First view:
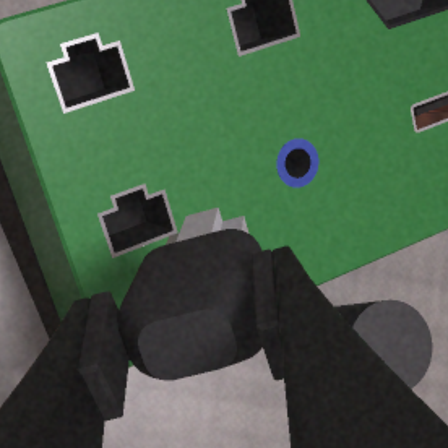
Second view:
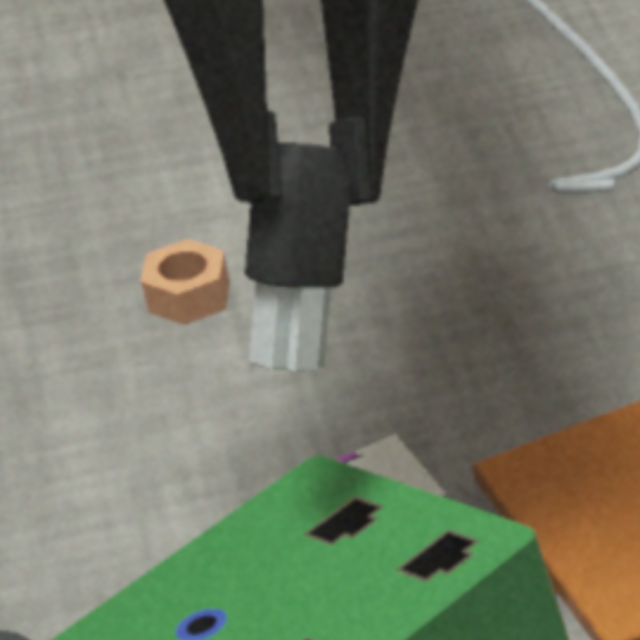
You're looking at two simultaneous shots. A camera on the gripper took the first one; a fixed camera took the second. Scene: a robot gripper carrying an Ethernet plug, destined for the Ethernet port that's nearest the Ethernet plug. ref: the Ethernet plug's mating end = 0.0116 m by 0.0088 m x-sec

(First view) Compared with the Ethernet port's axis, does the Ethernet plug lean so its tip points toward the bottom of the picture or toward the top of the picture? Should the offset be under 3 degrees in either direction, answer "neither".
up

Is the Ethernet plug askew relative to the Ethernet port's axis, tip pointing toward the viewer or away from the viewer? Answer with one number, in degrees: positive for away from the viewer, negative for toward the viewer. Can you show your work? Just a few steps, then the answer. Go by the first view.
Tip at (212, 245)
30 mm back along its center line: (194, 316)
If it were straight, that would be at (313, 280)
The difference has a component of 84.8 px toward the viewer
At about 7.28 px/mm, that's 84.8 / 7.28 = 11.6 mm
Its back end leans asin(11.6 / 30) = 23° that way, so its tip points away from the viewer
So: +23

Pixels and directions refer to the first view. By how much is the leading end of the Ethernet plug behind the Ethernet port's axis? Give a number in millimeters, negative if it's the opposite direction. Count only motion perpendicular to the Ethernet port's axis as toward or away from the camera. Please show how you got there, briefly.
The first view: tip at (212, 245), Ethernet port at (138, 223)
The second view: tip at (286, 365), Ethernet port at (343, 520)
Let g be the gap along the axis, d the offset away from the first view's camera, and s the offset downward in the first view
s ≈ -0.6 mm
In the first view it looks 11.5 mm out along the axis: 0.35 g + 0.94 d = 11.5
In the second view it looks 29.4 mm out along the axis: 0.86 g + 0.07 d + 0.5 s = 29.4
Solving: g = 34.6 mm, d = -0.6 mm
So: -0.6
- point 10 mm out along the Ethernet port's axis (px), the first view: (157, 230)
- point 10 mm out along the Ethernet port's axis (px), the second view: (327, 476)
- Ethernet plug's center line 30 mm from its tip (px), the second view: (301, 197)
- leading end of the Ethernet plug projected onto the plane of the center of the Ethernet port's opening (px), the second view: (346, 521)
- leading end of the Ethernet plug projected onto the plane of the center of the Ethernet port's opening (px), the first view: (137, 219)
